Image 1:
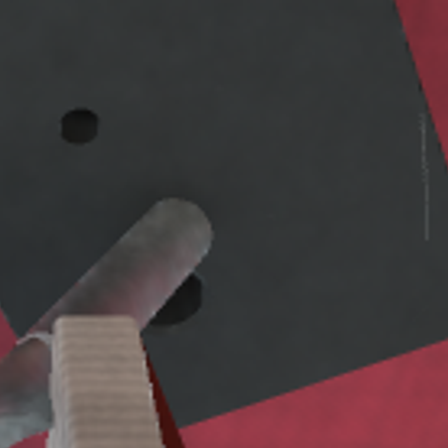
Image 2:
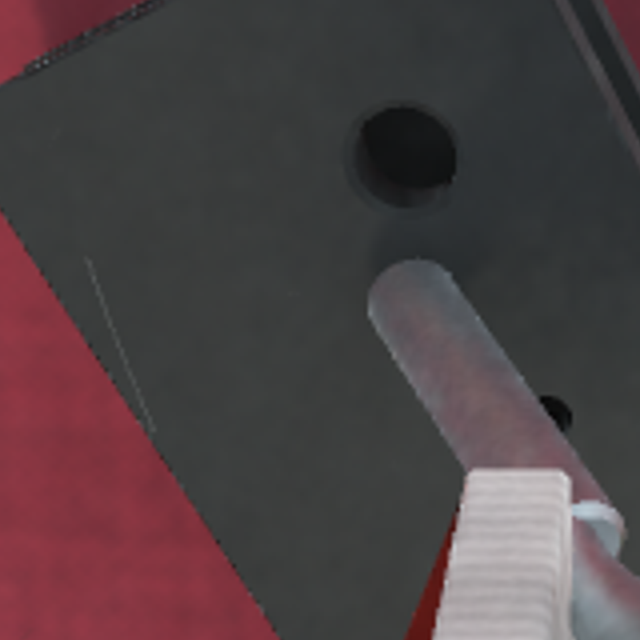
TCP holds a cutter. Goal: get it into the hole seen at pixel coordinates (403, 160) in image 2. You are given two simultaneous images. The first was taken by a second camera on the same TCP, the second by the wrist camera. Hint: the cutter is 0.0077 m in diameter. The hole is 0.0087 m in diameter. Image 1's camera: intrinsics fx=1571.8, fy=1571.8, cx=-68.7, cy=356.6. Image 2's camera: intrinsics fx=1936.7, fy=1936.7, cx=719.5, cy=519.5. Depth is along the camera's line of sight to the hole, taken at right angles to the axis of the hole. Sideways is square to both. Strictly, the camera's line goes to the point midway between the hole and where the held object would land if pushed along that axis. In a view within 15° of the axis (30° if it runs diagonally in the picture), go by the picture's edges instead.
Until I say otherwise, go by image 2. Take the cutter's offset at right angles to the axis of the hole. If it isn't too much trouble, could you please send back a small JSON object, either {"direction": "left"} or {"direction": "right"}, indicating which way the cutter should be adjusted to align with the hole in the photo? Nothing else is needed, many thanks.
{"direction": "left"}
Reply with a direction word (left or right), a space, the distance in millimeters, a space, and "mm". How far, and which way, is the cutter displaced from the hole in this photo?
right 5.5 mm
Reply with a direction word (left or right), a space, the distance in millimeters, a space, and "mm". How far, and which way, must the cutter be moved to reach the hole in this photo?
left 5.5 mm
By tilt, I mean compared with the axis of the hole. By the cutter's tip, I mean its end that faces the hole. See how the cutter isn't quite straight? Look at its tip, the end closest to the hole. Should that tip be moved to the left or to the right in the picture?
Right
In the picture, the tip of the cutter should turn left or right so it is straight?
right
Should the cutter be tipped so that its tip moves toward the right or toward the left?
Its tip should move toward the right.
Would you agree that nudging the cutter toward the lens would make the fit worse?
No
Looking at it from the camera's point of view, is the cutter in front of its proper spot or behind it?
behind
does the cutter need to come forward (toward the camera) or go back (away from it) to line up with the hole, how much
forward, 9.7 mm
